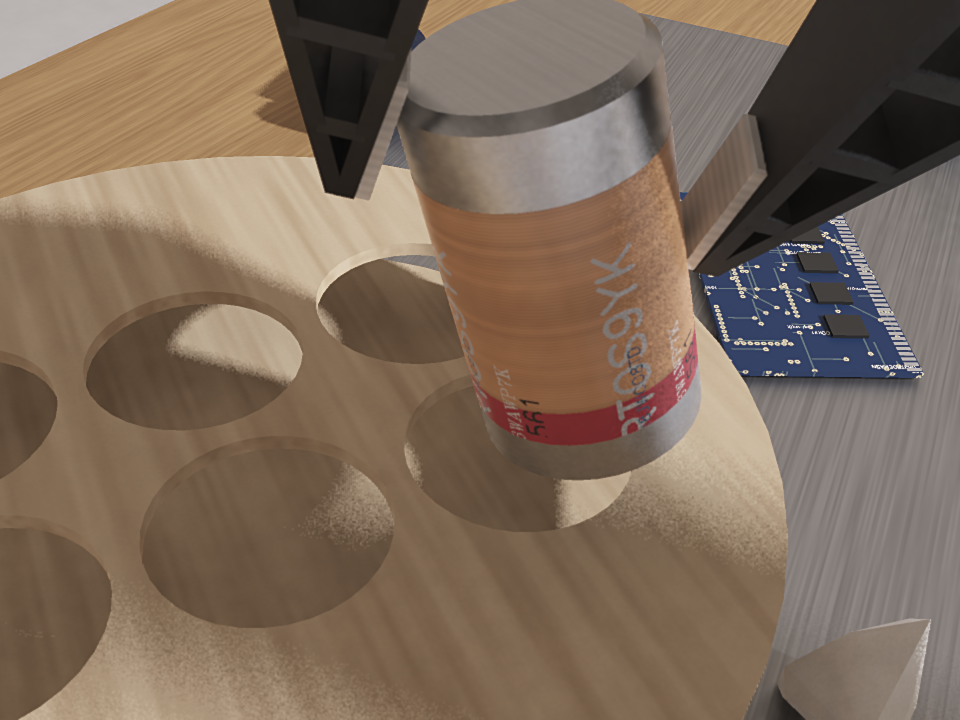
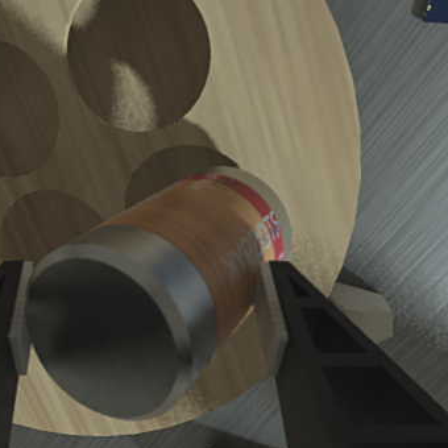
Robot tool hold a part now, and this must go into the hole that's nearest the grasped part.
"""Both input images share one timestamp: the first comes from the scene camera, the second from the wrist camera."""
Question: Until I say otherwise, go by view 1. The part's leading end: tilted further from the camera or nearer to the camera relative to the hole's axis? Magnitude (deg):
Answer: 2° further
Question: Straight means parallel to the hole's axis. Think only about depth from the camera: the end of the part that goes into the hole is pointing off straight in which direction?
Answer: Away from the camera
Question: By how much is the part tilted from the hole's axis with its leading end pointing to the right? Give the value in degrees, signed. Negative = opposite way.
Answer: 15
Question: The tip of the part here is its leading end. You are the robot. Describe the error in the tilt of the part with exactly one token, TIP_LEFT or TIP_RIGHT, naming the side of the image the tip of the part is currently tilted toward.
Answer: TIP_RIGHT
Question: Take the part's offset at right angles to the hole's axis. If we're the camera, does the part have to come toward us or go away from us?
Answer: toward us
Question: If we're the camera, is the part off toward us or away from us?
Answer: away from us
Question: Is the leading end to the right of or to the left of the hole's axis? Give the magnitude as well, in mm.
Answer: 12 mm right
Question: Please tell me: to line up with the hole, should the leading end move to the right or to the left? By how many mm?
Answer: 12 mm left
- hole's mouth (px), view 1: (518, 444)
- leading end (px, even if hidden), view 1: (592, 407)
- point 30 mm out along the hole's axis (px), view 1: (531, 315)
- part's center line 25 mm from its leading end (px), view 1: (570, 298)
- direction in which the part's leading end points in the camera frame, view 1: [0.21, 0.74, 0.64]
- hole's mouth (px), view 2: (188, 214)
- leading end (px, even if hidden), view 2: (226, 231)
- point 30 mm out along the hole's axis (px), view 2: (169, 252)
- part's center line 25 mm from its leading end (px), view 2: (190, 262)
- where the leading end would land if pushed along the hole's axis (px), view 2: (230, 220)
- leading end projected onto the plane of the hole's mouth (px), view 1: (587, 445)
